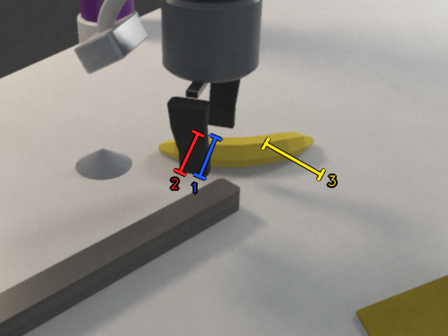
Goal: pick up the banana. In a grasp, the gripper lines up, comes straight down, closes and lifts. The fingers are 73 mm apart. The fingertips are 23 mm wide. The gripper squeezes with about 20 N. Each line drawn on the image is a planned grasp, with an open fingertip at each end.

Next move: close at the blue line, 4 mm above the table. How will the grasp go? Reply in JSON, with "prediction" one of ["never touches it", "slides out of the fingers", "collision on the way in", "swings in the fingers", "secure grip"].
{"prediction": "secure grip"}
